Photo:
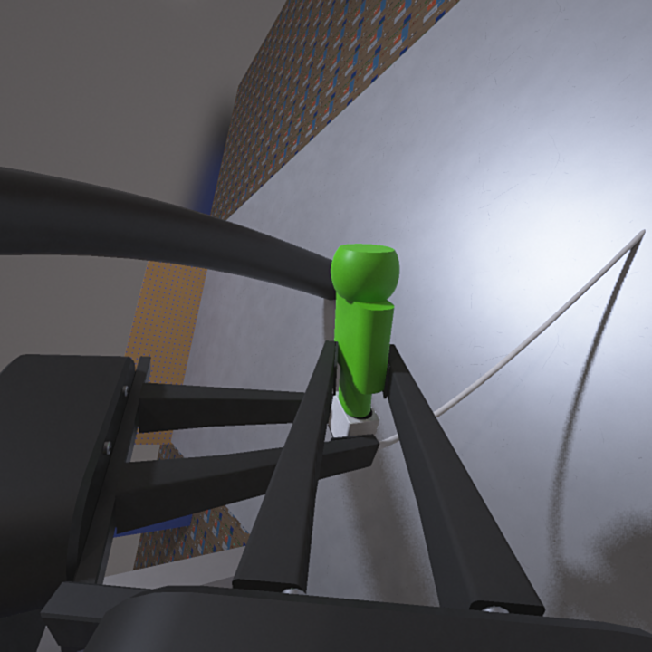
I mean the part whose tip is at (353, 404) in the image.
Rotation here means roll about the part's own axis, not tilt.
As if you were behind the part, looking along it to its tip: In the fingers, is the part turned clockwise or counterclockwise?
counterclockwise
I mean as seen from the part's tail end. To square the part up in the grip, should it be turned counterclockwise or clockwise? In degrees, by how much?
clockwise, 18°
